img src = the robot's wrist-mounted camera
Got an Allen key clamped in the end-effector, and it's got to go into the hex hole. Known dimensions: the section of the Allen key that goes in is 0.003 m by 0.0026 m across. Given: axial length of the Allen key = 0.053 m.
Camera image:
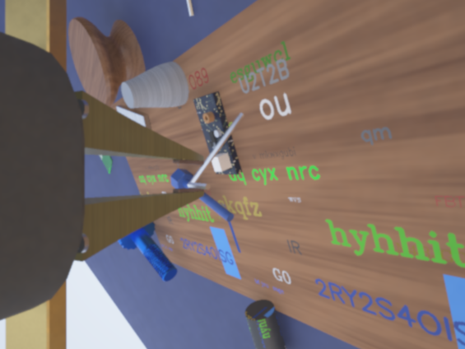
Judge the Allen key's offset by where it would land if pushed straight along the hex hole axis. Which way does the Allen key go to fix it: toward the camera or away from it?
Away from the camera, 42 mm.

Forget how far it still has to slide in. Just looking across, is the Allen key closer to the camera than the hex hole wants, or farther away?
closer
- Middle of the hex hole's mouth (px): (206, 118)

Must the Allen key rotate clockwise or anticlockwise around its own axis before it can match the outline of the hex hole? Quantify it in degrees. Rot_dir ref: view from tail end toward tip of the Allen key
Can't tell exactly from this view: somewhere between 52 degrees clockwise and 34 degrees anticlockwise. I'd look again from closer, or from another side.
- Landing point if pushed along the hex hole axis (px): (244, 113)

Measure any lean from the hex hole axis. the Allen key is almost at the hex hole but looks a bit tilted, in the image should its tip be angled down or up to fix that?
its tip should be angled down.

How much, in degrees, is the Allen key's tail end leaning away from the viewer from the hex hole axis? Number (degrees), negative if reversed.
4

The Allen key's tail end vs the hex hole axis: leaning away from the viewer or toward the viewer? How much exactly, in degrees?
4 degrees away
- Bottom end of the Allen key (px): (242, 114)
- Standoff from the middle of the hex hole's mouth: 2 mm
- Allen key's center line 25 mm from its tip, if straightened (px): (207, 126)
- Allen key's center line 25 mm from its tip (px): (218, 146)
